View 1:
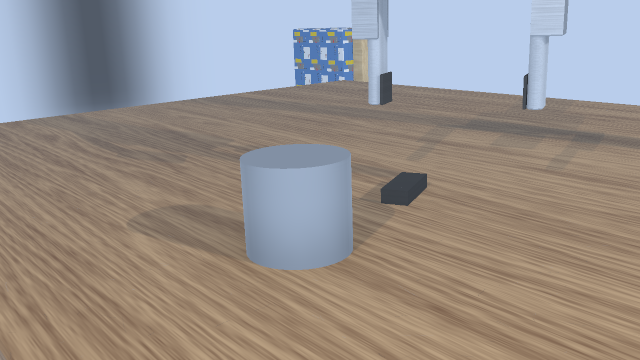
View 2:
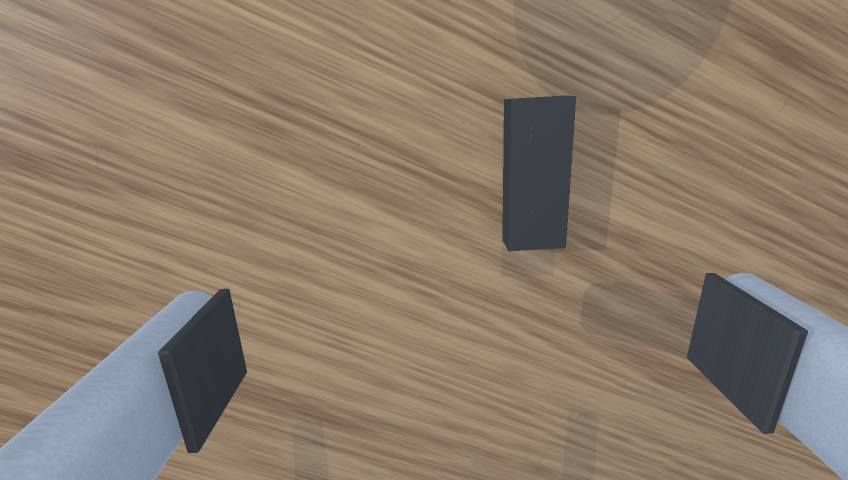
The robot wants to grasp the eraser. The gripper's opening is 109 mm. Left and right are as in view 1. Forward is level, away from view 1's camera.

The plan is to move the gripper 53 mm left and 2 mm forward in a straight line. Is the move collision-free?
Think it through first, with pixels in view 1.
Path of the gripper's tip: [452, 105] to [385, 107]
Height above the table: 71 mm to 71 mm
Nothing is in the way.
Answer: Yes
